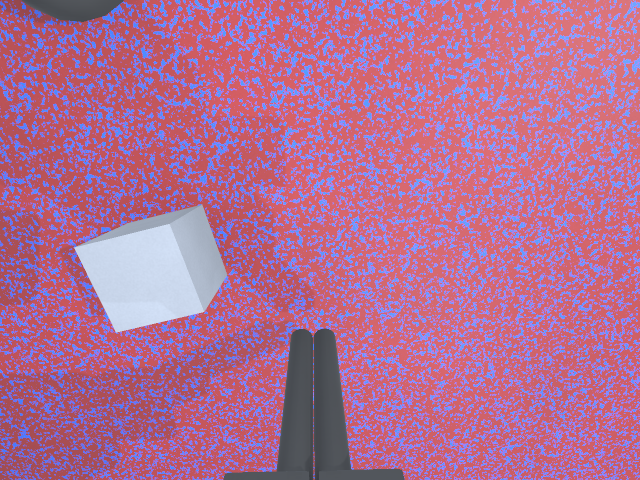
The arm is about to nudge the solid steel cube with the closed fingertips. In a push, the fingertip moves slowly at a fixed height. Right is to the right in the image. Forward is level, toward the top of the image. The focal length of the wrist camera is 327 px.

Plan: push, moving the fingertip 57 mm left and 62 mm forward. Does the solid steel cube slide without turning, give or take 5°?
No.
